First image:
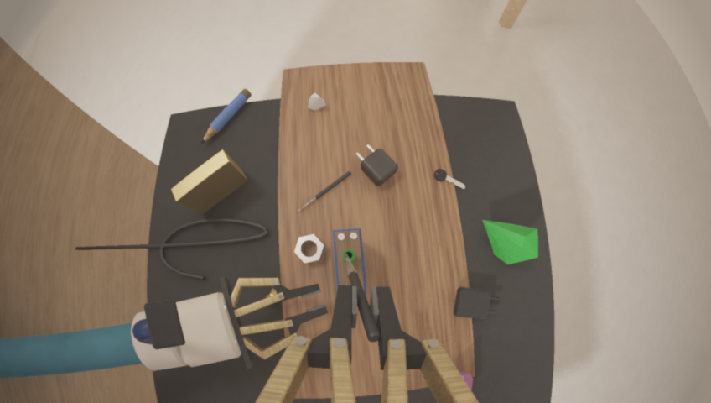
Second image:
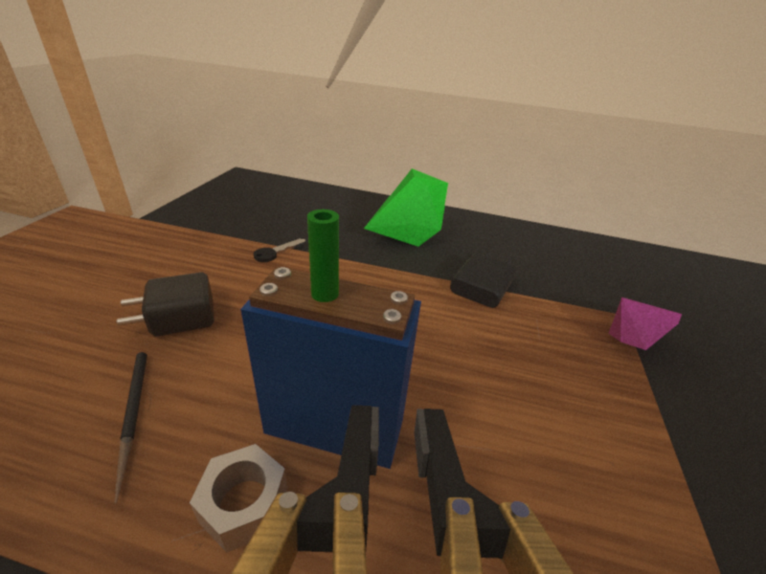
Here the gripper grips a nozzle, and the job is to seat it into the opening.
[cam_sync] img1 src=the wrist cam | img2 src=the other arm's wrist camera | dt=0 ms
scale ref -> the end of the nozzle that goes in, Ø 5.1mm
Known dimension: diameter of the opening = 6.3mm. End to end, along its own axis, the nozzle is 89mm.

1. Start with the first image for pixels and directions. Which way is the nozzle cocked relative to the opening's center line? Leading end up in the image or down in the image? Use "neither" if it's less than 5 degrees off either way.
Up
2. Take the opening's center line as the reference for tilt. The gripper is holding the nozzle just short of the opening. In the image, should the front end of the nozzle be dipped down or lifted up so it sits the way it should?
down
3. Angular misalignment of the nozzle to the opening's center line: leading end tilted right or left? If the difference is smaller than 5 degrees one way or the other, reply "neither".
Left
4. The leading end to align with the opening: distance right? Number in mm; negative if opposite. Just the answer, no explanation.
1.4
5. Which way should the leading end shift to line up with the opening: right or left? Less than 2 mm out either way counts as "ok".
ok
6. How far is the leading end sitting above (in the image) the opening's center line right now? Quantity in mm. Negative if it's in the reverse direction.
-2.9
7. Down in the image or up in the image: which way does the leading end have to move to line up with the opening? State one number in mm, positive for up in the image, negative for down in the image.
2.9
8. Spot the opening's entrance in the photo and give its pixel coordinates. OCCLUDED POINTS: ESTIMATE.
(348, 255)
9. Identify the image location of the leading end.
(346, 254)
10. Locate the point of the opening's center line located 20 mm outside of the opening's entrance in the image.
(348, 253)
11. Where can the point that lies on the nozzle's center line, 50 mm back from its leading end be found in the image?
(358, 292)
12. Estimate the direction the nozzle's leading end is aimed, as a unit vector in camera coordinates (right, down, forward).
[-0.16, -0.23, 0.96]
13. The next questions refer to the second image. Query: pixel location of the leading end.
(327, 87)
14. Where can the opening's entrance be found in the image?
(323, 216)
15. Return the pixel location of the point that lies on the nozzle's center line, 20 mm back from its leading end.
(365, 16)
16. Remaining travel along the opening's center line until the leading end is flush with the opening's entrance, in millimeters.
40.9 mm
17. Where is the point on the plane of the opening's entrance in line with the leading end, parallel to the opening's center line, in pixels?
(329, 219)
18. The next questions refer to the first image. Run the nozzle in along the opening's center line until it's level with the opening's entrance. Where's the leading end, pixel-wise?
(347, 258)
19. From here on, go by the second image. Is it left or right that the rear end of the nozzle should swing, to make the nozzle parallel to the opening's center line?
Left
